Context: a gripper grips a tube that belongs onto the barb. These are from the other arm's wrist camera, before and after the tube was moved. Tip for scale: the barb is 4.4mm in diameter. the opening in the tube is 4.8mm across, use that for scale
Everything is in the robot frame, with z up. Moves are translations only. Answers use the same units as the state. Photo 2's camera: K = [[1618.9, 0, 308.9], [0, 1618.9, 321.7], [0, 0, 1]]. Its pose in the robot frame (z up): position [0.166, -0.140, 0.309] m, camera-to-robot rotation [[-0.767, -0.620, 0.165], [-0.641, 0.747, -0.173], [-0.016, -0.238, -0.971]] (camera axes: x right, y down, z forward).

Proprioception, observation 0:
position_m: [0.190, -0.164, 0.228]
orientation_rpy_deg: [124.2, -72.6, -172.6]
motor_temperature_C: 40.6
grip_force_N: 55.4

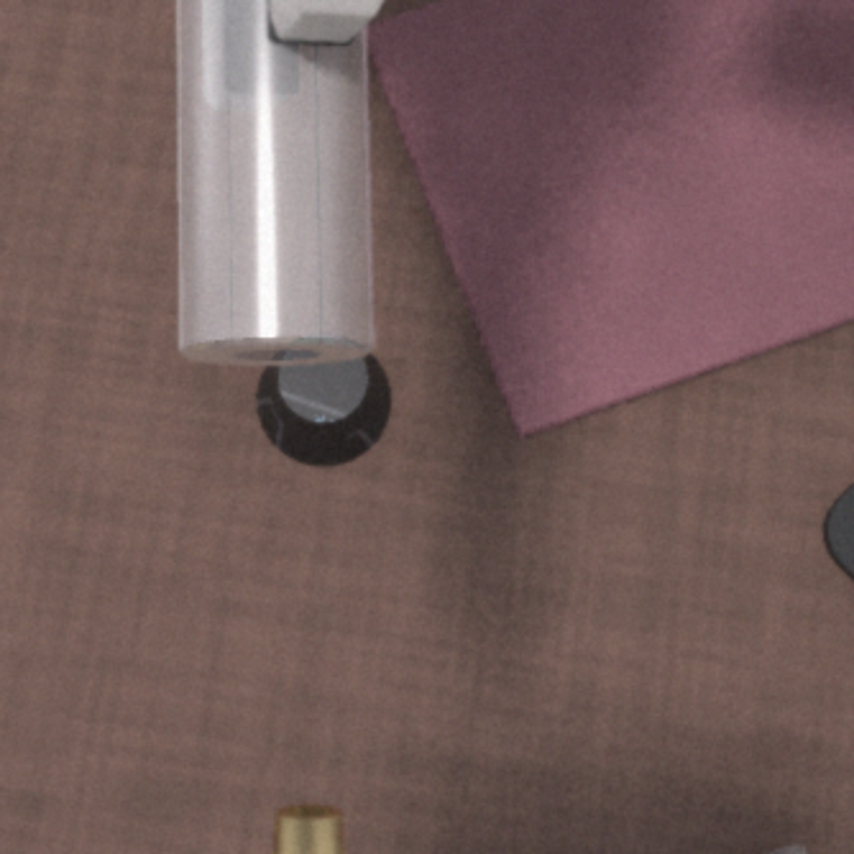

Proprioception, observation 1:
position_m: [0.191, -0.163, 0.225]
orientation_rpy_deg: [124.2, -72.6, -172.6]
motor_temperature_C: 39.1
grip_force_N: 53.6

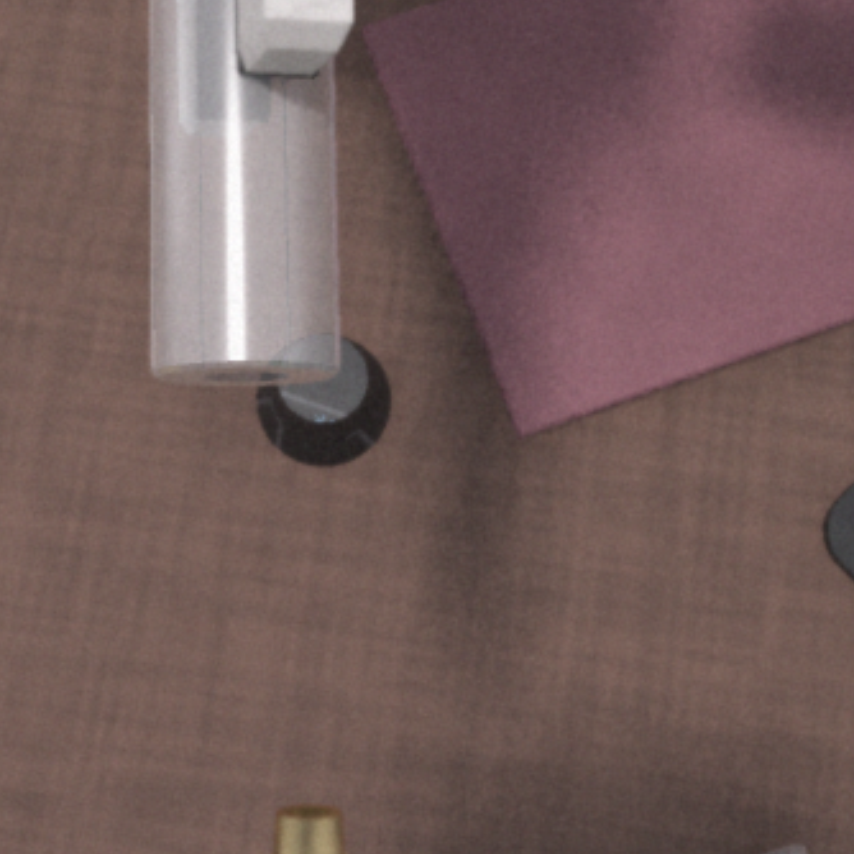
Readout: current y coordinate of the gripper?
-0.163
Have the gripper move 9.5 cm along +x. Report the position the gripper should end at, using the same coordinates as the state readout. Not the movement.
[0.286, -0.163, 0.225]
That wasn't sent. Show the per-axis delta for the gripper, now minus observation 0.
[0.001, 0.001, -0.003]
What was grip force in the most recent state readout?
53.6 N
